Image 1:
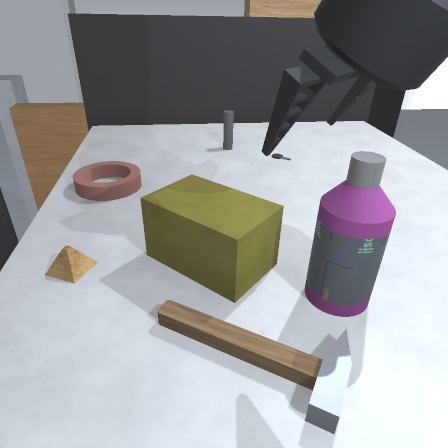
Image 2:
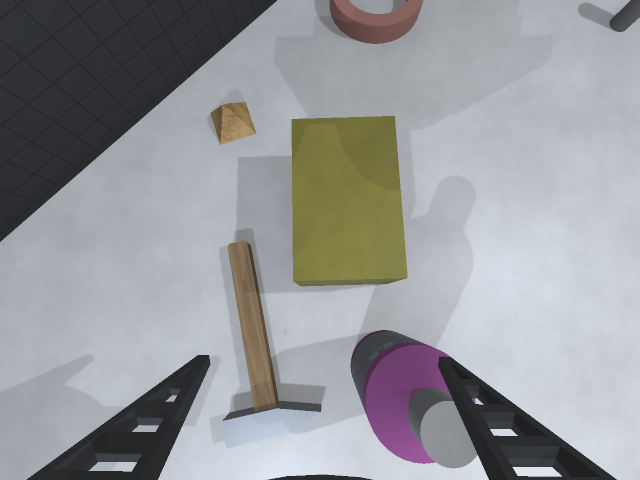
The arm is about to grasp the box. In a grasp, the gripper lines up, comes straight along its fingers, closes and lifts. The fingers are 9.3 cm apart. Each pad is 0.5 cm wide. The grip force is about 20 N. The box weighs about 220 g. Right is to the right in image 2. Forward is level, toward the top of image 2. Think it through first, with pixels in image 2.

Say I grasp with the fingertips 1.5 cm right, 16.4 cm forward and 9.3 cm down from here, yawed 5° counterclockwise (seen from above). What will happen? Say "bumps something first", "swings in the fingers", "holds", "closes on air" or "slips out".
Open fingertips: [283, 126] and [399, 118]
Their height above the table: 8.4 cm
Way in: clear.
Between the pads: nothing. They close 0.6 cm short of it.
Answer: closes on air
